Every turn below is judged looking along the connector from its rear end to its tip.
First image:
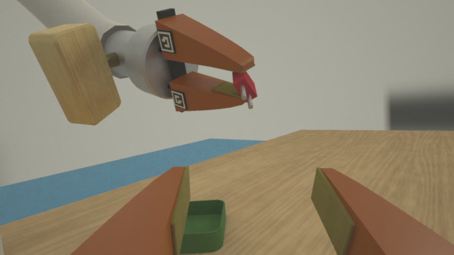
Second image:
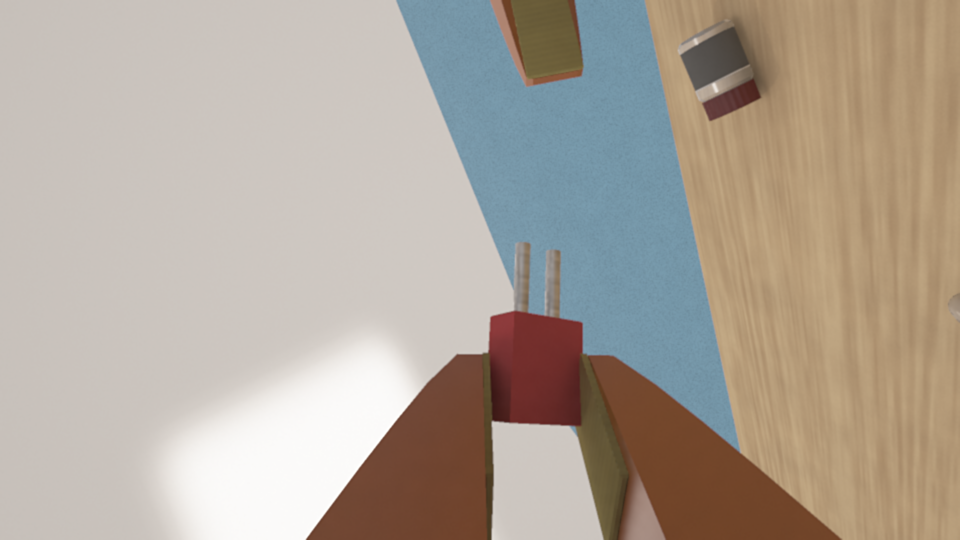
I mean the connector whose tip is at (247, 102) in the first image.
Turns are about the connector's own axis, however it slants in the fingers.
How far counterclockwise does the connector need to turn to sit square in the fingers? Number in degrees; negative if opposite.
29.2
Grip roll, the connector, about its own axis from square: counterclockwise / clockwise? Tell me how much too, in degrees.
clockwise, 29.2°
